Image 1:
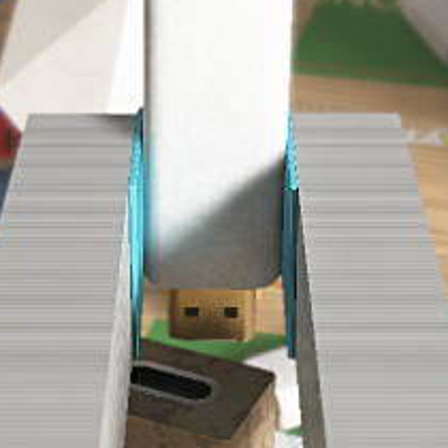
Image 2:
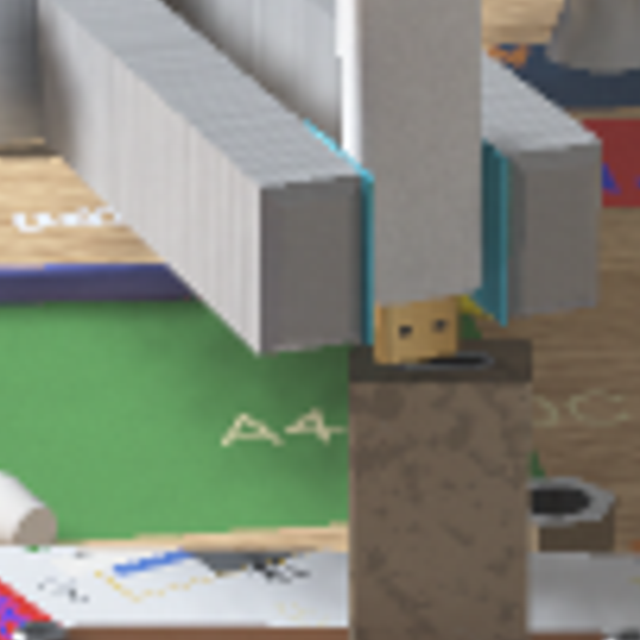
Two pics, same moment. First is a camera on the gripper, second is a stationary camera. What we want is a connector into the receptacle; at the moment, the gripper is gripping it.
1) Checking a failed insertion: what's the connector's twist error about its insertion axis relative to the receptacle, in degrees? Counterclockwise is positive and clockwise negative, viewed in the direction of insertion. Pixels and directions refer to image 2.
24°
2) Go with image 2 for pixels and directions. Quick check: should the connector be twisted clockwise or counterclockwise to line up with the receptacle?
clockwise
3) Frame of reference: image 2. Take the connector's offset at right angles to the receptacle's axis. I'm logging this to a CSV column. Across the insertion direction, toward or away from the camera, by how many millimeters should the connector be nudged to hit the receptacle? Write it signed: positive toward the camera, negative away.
-5.3
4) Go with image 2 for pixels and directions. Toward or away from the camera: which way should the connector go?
Away from the camera
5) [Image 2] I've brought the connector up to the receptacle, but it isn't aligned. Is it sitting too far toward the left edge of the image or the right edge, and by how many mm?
The left edge, 2.2 mm
